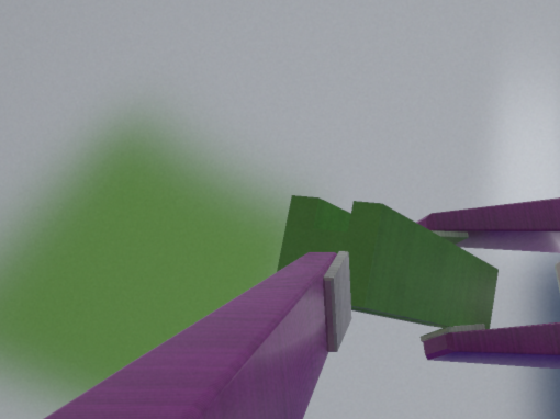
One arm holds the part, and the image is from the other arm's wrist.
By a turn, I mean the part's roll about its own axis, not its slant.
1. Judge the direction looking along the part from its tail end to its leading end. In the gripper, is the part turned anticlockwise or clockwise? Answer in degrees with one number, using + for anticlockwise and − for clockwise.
19.7
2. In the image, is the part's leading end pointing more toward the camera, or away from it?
Toward
